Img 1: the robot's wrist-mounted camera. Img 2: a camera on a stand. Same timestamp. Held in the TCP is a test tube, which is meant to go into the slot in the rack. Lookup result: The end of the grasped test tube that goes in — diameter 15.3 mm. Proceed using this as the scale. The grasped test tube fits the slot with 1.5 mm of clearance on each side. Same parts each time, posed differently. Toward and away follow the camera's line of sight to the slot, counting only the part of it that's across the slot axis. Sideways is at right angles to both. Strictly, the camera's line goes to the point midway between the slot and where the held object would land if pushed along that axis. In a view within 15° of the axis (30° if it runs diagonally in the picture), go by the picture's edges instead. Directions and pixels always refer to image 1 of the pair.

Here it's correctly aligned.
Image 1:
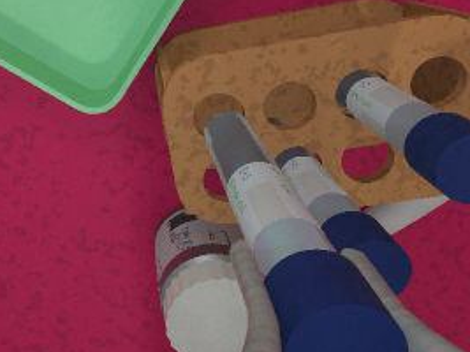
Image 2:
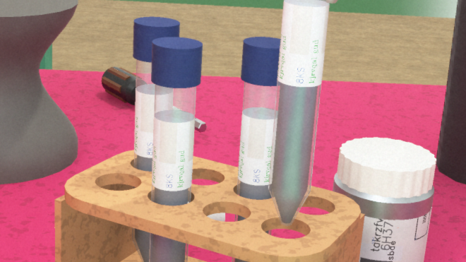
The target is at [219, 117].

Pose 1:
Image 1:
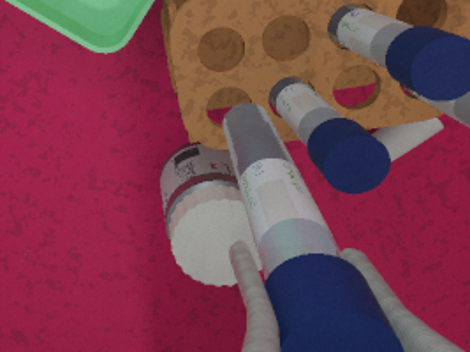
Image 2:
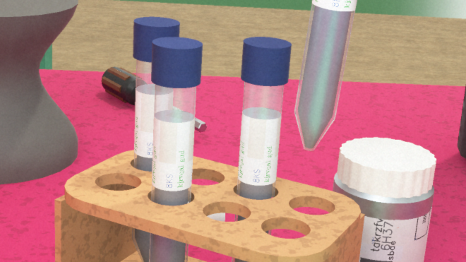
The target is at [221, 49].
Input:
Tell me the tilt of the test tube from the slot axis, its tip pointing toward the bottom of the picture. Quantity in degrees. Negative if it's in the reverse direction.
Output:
-1

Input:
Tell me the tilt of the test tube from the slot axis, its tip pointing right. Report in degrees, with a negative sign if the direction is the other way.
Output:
4
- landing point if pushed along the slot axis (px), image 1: [226, 87]
